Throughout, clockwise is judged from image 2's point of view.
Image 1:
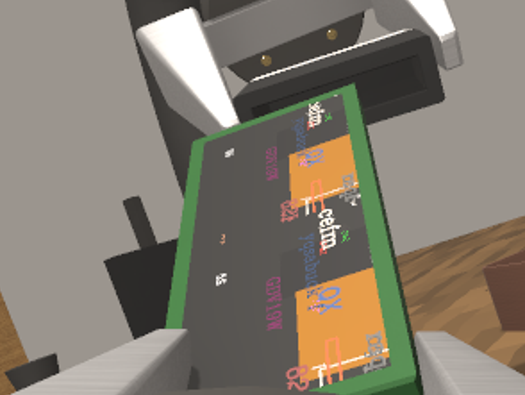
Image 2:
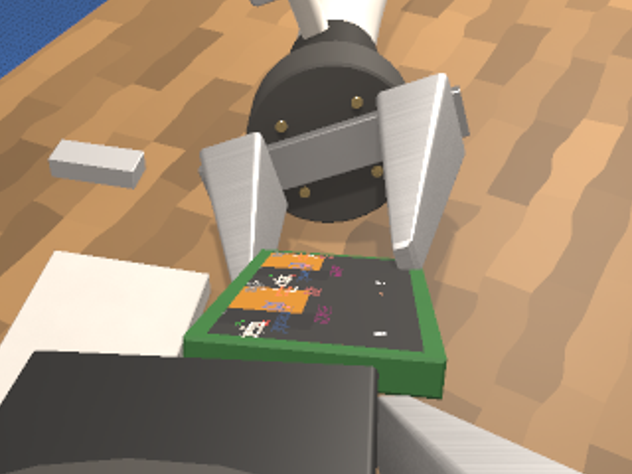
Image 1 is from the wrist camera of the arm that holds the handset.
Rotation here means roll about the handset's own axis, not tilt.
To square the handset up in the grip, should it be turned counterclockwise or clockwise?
counterclockwise
